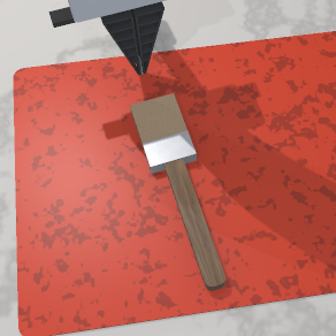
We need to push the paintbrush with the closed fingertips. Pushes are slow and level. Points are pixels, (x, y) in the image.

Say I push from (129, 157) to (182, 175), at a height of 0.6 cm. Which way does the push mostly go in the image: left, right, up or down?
right

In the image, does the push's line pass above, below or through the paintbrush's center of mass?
Through it

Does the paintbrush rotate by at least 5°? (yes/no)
no
